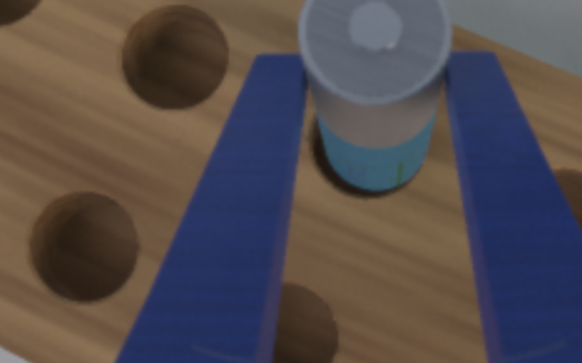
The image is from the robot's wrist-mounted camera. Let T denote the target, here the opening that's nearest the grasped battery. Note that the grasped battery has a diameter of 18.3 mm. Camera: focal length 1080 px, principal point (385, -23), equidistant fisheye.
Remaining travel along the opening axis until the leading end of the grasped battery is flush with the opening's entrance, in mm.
Hard to tell when looking along the axis: probably 0 to 6 mm. A look from the side would settle it.
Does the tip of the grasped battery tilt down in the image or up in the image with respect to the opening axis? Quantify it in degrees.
Down, 1°
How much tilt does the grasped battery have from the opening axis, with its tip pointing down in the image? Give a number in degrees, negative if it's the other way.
1
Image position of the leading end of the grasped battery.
(376, 139)
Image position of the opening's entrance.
(367, 140)
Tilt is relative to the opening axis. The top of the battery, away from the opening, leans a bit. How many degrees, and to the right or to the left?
3° to the left
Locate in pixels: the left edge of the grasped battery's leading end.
(324, 139)
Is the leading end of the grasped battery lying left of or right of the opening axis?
Right
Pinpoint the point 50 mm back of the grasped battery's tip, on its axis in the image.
(375, 63)
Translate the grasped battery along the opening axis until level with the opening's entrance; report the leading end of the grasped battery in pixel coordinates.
(376, 140)
